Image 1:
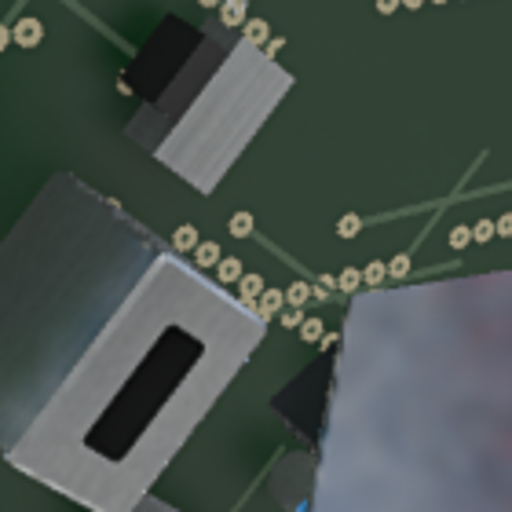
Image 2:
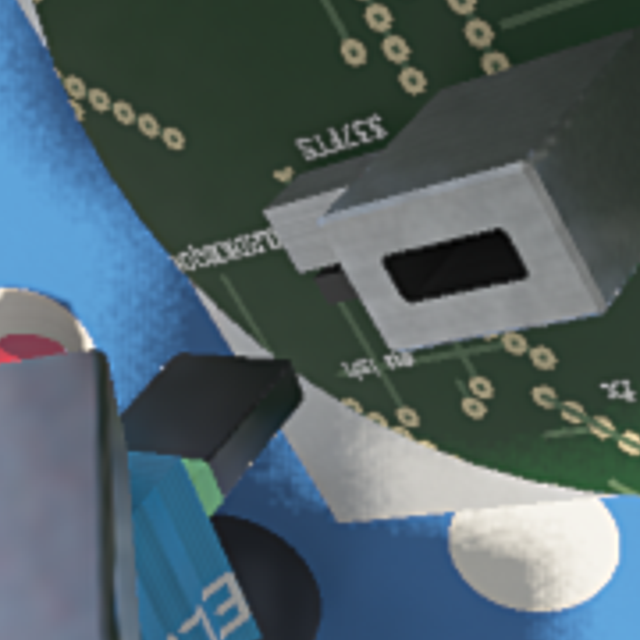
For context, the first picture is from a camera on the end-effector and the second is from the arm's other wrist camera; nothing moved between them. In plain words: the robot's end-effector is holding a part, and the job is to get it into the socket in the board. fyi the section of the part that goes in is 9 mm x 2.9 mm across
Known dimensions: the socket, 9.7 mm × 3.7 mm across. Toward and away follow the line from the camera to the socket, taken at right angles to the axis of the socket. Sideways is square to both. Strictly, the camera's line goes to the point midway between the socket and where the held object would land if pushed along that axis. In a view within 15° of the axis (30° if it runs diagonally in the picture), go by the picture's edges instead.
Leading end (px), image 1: [330, 368]
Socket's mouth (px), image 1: [144, 393]
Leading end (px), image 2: [240, 374]
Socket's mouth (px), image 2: [453, 267]
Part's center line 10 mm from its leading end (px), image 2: [150, 479]
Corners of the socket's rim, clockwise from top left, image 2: [377, 256], [504, 225], [532, 278], [405, 305]
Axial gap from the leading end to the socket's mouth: 11 mm
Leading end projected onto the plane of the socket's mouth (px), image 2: [334, 270]
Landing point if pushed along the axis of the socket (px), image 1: [241, 297]

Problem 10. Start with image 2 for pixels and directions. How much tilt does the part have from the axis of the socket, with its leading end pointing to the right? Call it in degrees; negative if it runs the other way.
-1

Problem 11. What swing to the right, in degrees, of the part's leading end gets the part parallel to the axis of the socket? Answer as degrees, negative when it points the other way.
1

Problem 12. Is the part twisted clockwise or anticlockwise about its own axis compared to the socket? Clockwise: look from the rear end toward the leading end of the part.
Clockwise

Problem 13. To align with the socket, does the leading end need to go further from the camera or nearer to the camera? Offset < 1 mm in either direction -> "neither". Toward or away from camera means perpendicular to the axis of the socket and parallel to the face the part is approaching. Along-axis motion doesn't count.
Nearer

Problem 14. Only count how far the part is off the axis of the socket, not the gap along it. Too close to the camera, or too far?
Too far.
